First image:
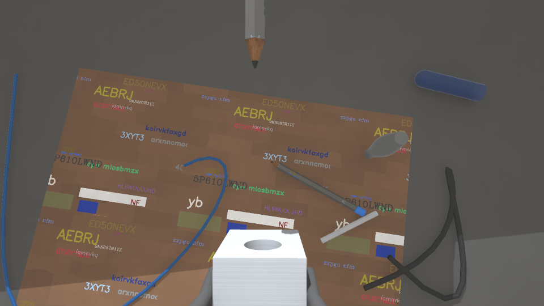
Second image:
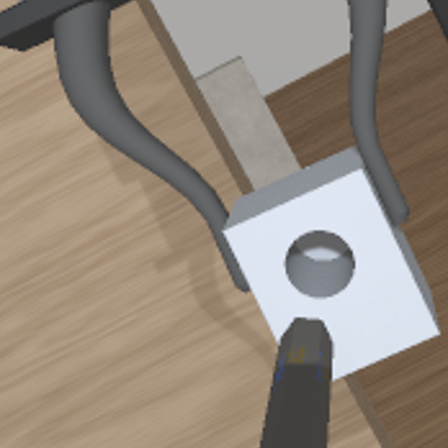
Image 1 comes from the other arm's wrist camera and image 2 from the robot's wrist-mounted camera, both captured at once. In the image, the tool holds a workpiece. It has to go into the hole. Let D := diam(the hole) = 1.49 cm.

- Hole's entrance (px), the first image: (262, 244)
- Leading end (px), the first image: (255, 68)
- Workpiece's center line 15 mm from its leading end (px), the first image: (255, 28)
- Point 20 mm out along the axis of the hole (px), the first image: (263, 193)
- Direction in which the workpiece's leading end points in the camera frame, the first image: [-0.01, 1.00, -0.01]
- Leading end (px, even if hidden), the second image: (309, 322)
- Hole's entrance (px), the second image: (319, 264)
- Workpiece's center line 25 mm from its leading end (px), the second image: (303, 371)
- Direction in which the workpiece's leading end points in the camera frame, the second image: [0.04, -0.13, 0.99]
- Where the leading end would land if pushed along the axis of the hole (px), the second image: (319, 230)
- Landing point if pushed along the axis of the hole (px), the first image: (254, 249)
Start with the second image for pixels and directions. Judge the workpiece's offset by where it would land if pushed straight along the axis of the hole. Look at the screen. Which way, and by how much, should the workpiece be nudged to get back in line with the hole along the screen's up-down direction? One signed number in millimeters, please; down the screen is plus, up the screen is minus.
+7 mm
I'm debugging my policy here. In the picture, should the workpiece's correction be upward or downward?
Downward
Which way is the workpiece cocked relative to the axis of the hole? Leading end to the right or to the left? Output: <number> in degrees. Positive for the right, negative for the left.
0
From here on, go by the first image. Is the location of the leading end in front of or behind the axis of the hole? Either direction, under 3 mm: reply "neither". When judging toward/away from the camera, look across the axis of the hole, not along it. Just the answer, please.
In front
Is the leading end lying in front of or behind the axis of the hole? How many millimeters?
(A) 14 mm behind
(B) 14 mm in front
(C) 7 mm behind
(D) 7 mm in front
D
